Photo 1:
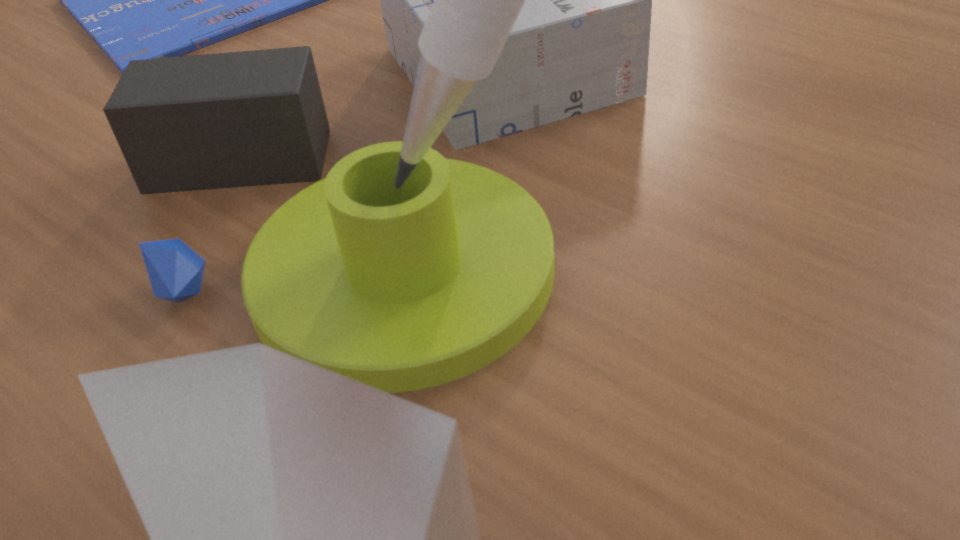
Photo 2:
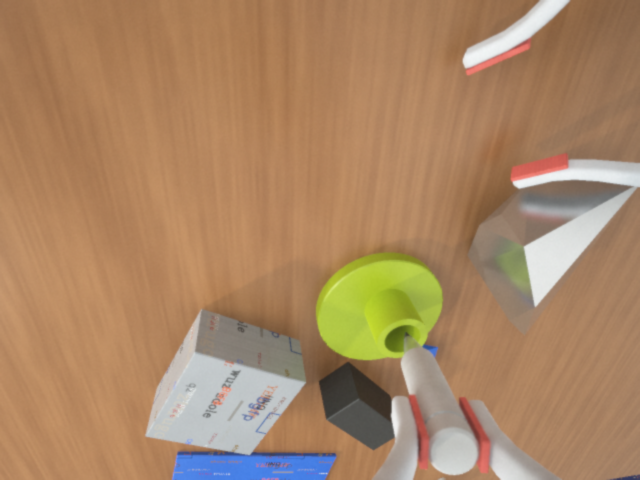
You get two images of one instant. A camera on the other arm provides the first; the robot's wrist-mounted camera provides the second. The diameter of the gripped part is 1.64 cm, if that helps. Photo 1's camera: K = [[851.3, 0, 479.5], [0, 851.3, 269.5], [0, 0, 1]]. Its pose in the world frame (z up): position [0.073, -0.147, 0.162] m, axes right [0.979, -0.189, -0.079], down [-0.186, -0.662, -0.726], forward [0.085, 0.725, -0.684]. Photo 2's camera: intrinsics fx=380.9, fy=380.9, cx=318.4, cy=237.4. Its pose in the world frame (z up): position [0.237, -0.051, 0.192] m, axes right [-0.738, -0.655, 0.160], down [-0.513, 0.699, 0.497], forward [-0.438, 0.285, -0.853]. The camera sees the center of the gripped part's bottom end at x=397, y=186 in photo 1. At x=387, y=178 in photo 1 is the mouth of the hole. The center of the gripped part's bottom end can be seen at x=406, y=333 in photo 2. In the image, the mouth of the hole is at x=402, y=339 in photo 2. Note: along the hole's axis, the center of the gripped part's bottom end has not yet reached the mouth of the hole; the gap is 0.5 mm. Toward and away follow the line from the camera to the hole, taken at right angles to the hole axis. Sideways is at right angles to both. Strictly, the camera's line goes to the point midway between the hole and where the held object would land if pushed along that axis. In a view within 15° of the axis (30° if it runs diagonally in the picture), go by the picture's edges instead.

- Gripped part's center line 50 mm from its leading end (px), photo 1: x=474, y=11
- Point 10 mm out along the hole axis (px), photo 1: x=380, y=144
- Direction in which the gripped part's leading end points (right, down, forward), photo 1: [-0.37, 0.63, 0.68]
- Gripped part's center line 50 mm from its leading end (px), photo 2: x=422, y=374
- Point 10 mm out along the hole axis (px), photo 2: x=408, y=351
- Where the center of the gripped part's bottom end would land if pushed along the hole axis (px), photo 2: x=405, y=332
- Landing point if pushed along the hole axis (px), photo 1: x=397, y=187
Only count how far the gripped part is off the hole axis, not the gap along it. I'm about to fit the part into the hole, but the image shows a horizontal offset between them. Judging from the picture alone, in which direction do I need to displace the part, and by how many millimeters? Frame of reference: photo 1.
Left, 2 mm.
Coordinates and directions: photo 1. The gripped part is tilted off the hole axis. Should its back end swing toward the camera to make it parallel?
No
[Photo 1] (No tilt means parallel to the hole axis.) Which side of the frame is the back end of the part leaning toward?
Right
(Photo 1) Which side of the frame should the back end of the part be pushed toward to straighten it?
Left
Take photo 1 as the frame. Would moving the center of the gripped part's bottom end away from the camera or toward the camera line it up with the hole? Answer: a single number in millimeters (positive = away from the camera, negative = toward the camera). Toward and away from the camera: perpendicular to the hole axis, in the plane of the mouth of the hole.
5
